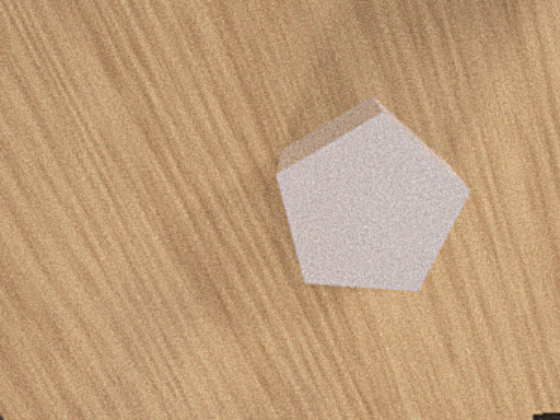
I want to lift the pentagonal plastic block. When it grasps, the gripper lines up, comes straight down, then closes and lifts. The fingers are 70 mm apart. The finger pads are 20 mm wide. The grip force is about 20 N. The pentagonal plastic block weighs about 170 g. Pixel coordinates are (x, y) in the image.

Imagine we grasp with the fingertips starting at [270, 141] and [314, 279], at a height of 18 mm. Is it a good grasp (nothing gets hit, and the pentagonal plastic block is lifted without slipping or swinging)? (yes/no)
yes
